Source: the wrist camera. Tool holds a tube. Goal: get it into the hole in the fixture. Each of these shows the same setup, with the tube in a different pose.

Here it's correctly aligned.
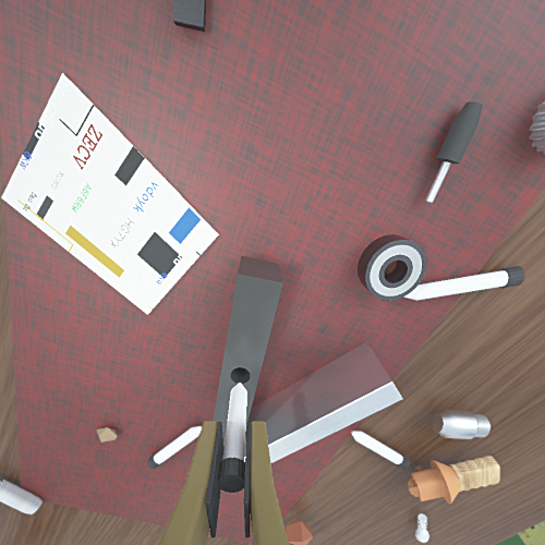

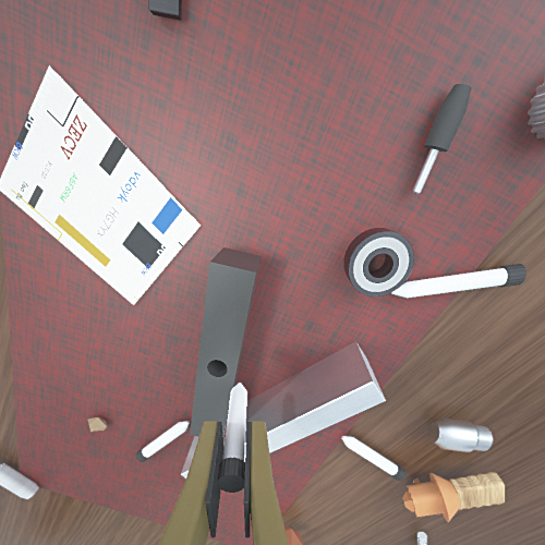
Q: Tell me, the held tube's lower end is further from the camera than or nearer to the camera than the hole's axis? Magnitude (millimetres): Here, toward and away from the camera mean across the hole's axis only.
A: 1.2 mm further
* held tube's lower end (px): [239, 384]
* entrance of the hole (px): [217, 368]
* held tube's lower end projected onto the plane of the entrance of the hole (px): [241, 377]
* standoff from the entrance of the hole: 6.6 mm

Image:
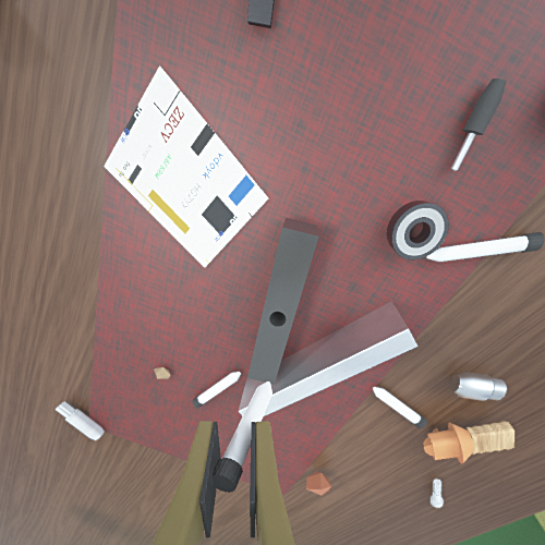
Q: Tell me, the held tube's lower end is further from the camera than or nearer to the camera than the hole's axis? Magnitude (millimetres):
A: 9.0 mm further
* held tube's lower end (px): [268, 382]
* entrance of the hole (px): [277, 319]
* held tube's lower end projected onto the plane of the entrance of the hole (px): [277, 330]
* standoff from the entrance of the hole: 62.2 mm

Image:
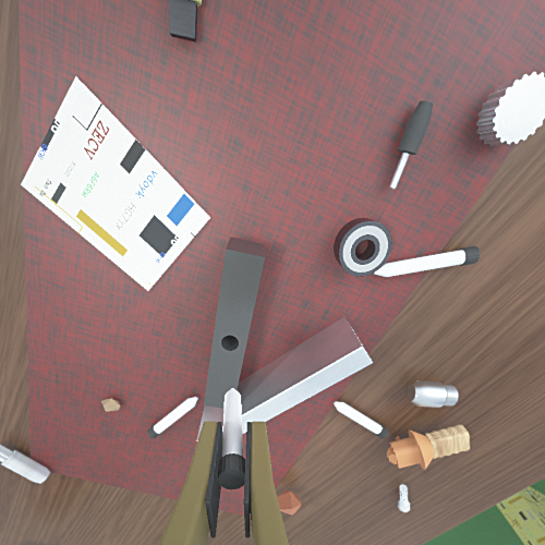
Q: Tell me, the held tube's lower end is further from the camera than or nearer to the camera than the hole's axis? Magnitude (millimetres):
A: 7.7 mm further
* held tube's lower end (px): [232, 389]
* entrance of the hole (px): [229, 343]
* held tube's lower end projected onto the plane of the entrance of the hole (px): [236, 354]
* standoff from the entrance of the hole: 39.7 mm

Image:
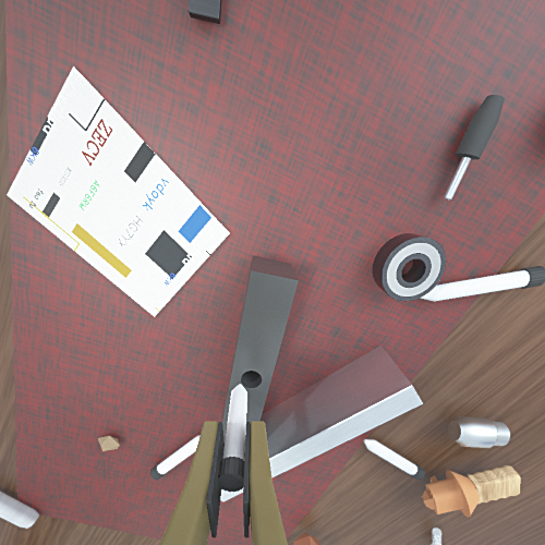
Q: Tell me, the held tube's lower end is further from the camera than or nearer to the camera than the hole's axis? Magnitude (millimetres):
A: 4.3 mm further
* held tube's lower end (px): [240, 385]
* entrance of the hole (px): [251, 379]
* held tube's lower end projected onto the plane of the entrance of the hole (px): [240, 385]
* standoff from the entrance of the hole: 0.2 mm

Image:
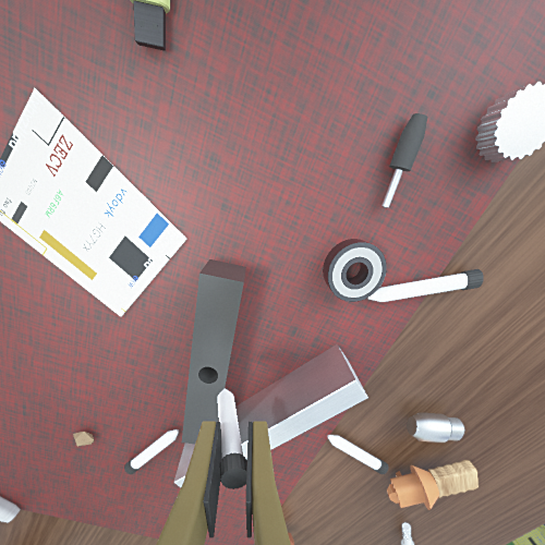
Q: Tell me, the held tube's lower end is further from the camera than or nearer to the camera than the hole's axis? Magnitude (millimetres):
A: 0.6 mm further
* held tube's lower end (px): [224, 390]
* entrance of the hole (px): [208, 375]
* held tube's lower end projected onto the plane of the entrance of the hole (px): [226, 380]
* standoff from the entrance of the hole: 11.0 mm

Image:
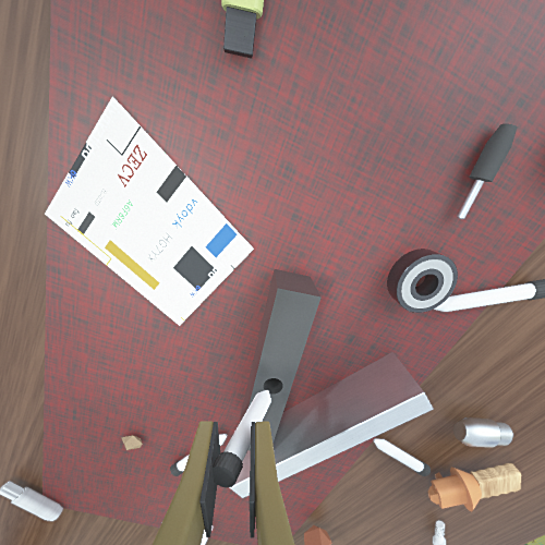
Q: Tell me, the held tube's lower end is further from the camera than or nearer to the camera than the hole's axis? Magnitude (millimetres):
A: 3.4 mm nearer
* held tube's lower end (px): [266, 391]
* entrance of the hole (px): [273, 386]
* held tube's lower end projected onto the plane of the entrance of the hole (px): [266, 381]
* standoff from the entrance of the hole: 9.6 mm

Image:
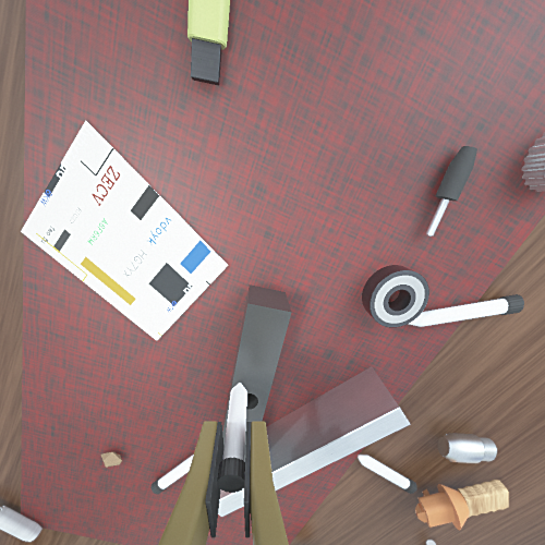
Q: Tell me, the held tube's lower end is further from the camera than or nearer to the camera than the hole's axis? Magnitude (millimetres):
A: 13.0 mm nearer
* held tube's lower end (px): [239, 384]
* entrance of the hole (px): [248, 401]
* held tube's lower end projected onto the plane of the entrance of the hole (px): [239, 382]
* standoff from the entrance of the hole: 2.2 mm
